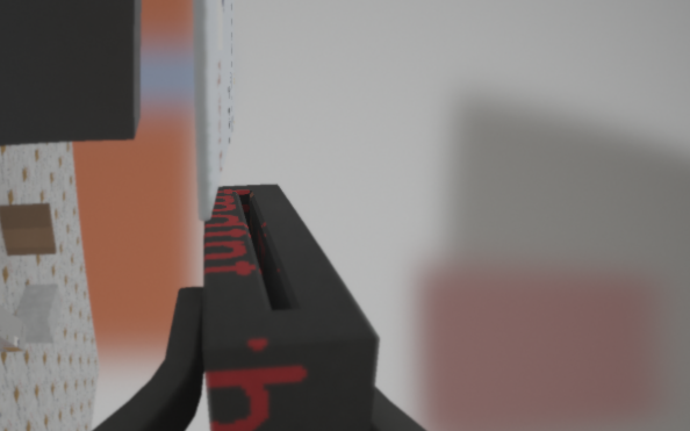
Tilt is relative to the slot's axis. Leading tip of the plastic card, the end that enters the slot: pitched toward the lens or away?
Away

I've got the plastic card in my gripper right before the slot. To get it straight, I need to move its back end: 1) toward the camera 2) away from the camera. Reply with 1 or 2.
2

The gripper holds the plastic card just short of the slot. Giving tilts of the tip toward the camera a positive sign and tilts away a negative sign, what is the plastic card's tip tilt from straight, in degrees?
-3°

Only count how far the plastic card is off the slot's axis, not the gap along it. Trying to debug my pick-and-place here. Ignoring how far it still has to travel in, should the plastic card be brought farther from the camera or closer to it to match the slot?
Farther

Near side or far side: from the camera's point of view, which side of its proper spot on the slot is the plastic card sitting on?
Near side

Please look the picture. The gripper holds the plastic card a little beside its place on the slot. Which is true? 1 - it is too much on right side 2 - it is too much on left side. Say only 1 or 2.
2
